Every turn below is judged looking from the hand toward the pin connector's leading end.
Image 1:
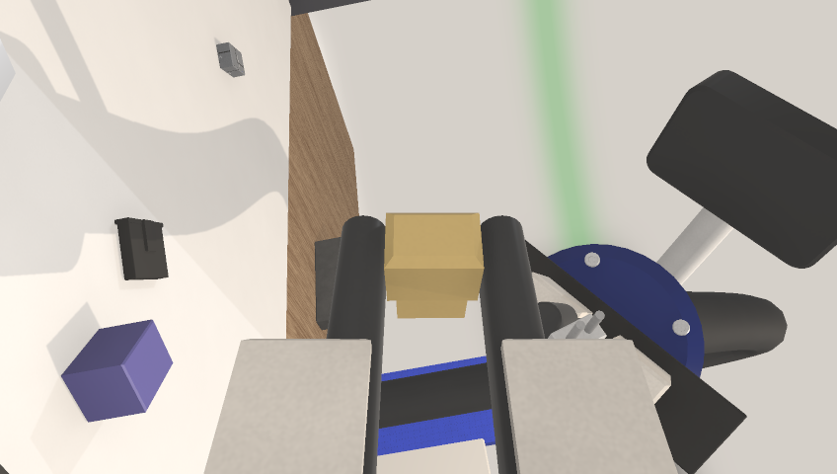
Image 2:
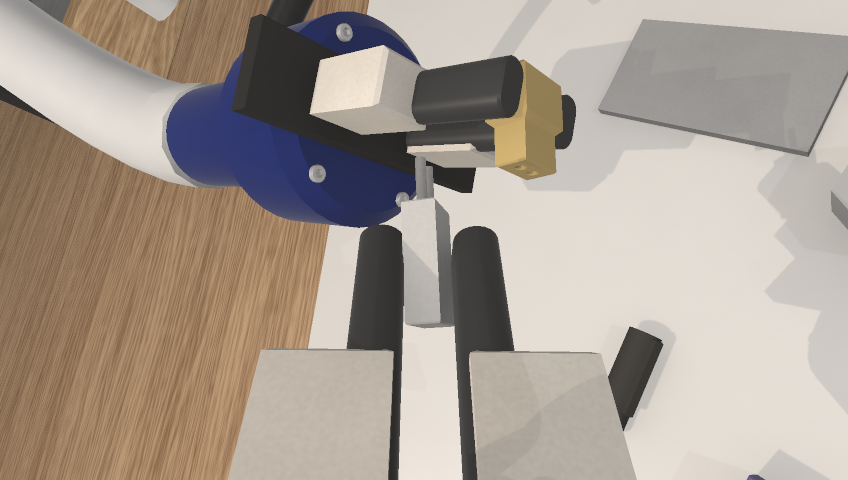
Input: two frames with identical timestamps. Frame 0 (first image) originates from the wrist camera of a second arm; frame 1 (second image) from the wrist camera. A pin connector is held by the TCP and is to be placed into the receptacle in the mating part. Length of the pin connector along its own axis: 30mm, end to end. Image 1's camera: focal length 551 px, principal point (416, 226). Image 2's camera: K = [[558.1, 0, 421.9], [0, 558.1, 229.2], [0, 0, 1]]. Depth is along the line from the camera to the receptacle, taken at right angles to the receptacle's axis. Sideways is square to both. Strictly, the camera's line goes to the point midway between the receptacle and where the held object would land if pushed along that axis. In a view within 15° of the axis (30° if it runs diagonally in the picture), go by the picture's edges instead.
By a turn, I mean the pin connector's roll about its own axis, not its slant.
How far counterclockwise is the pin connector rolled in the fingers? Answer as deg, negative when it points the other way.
17
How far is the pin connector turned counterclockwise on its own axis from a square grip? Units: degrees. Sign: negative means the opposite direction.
17
